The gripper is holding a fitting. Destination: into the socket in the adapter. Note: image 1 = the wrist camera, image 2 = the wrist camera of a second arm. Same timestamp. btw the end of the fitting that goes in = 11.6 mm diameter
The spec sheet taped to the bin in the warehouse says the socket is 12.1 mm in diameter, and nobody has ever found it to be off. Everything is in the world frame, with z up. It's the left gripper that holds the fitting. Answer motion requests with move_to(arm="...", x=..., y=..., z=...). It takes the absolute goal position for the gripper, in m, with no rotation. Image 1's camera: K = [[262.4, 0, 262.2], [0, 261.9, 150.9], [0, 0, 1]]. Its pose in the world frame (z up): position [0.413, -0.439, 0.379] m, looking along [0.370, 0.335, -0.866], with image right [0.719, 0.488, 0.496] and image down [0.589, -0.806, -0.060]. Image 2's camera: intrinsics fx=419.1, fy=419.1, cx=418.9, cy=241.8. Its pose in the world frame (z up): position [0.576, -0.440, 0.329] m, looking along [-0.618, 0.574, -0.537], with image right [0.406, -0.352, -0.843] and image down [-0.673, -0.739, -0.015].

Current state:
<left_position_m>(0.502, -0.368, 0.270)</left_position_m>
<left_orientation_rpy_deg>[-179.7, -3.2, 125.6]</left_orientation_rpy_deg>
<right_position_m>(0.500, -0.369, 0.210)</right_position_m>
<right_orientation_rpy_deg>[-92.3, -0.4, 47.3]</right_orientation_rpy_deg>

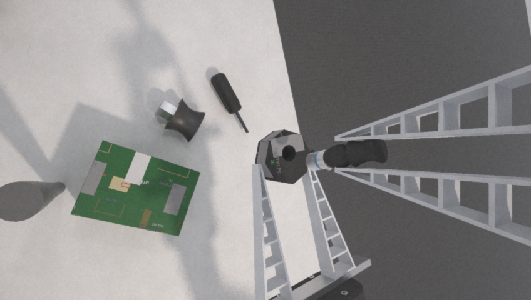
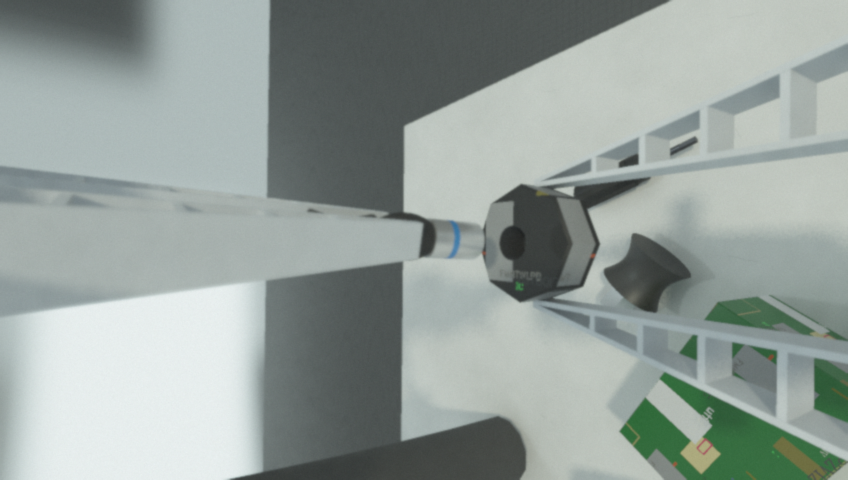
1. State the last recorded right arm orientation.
[-92.3, -0.4, 47.3]
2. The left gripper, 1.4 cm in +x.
move_to(arm="left", x=0.516, y=-0.368, z=0.270)
